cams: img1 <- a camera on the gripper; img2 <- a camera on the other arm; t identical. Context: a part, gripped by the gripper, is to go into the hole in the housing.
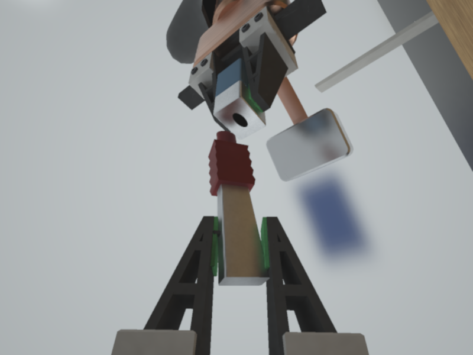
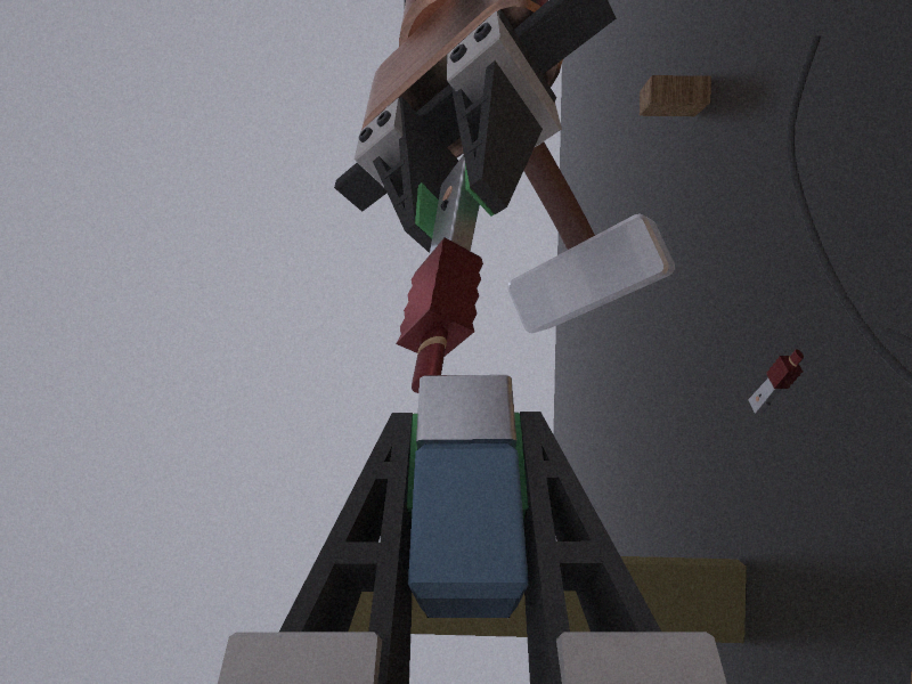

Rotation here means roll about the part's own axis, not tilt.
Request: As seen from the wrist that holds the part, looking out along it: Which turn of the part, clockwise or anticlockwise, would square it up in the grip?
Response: anticlockwise
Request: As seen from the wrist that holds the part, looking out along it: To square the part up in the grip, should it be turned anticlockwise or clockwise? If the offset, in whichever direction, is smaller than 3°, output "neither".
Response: anticlockwise
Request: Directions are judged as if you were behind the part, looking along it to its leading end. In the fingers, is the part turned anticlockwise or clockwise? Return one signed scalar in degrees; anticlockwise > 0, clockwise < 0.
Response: -19
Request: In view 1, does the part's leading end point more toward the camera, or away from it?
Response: away
